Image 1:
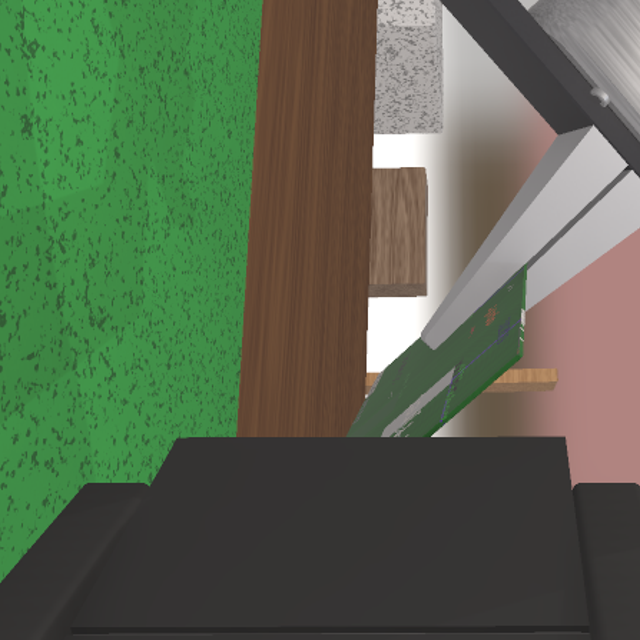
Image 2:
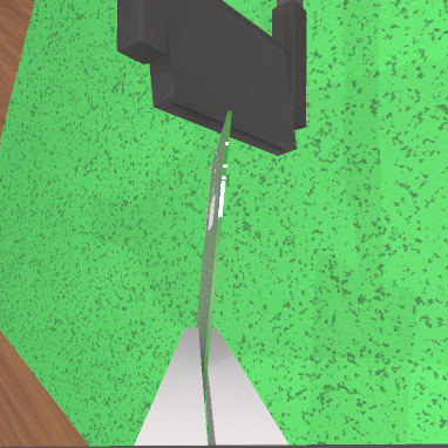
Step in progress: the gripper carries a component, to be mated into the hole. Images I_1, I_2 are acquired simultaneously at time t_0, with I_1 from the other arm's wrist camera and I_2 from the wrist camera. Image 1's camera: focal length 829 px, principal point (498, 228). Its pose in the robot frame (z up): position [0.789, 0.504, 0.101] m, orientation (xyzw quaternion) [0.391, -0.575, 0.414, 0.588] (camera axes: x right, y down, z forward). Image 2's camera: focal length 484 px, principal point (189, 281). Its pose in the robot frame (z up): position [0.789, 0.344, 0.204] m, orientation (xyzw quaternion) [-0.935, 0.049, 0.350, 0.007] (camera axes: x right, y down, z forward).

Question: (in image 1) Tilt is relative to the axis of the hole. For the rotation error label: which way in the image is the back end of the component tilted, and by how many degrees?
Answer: Right, 5°

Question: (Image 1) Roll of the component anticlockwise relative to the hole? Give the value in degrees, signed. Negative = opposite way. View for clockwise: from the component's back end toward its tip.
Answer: -43

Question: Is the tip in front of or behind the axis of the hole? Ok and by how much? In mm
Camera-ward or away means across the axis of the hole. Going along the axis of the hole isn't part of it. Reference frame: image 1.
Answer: behind, 3 mm

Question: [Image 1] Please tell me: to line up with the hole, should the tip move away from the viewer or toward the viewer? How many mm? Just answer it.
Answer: toward, 3 mm

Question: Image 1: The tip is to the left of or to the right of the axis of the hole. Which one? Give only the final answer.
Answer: right

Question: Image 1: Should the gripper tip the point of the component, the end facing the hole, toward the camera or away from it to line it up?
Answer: Away from it

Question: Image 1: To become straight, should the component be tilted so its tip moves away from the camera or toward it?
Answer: It should be tilted so its tip moves away from the camera.

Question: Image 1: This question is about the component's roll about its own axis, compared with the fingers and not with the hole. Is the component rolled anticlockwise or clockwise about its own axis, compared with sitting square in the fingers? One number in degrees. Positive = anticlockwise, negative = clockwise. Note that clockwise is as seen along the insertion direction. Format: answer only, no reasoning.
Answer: -1

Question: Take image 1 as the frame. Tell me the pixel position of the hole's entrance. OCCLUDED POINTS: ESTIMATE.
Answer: (372, 456)

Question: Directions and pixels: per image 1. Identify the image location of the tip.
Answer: (398, 461)

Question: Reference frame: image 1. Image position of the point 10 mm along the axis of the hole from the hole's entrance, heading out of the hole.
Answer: (380, 417)

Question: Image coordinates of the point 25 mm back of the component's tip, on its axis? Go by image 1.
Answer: (420, 400)

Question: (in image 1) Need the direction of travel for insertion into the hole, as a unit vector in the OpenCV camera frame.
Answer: [0.00, 0.39, -0.92]

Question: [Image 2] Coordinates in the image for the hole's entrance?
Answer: (235, 131)

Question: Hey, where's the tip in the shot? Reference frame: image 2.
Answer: (219, 142)

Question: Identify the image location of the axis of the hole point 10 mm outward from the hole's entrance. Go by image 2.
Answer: (239, 163)

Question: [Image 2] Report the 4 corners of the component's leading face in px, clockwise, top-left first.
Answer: (227, 112), (231, 112), (214, 163), (211, 163)

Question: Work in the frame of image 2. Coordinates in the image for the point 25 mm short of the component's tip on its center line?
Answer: (211, 227)

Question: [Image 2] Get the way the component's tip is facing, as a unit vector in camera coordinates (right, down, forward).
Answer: [0.09, -1.00, 0.00]

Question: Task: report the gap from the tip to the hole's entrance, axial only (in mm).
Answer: 3 mm

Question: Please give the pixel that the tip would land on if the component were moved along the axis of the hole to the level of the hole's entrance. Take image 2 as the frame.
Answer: (218, 132)

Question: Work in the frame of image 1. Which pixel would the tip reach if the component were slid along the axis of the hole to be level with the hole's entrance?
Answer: (396, 473)

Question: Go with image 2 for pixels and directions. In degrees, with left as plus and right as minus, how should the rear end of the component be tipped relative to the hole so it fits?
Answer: -12°

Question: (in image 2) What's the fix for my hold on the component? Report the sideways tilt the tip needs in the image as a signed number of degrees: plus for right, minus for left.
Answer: -12°
